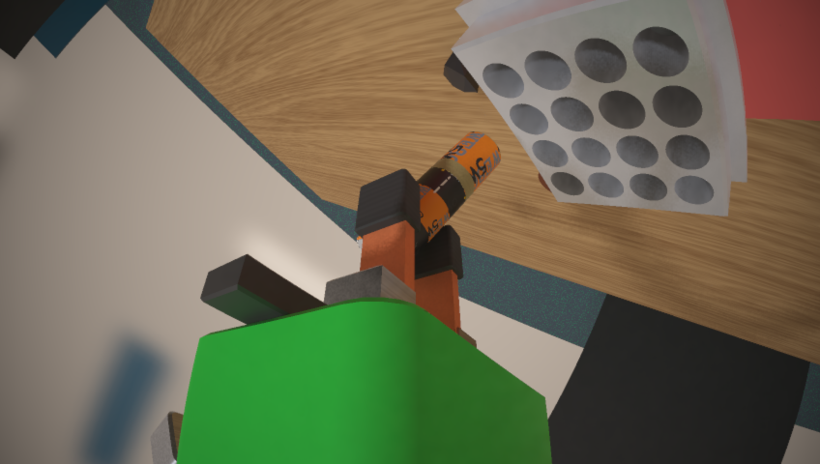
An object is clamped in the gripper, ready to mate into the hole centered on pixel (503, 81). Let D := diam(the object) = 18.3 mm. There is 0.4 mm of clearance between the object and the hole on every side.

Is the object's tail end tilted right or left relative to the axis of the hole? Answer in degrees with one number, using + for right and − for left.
-11
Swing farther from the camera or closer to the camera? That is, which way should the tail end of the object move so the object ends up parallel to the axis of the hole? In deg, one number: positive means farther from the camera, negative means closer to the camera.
10
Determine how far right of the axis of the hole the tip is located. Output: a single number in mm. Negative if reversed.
7.6
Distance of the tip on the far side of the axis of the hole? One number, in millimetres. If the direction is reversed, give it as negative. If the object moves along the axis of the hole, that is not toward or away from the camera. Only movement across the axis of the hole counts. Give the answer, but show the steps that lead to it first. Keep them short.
Tip at (482,149), hole at (503,81)
Gap along the axis ≈ 26.4 mm
Pushed straight in, it lands at (506,108)
Its miss has a component of 21.3 px farther from the camera
Scale that way ≈ 1.48 px/mm
Offset = 21.3 / 1.48 = 14.4 mm
=> 14.4
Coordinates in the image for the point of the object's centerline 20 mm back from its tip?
(455,177)
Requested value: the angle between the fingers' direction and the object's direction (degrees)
39
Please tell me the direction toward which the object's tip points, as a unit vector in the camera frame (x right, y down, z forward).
[0.63, -0.66, 0.42]
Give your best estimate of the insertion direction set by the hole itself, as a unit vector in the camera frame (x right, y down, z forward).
[0.51, -0.82, 0.26]
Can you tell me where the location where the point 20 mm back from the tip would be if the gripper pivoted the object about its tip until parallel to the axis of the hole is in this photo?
(460,186)
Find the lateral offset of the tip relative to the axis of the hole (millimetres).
16.3
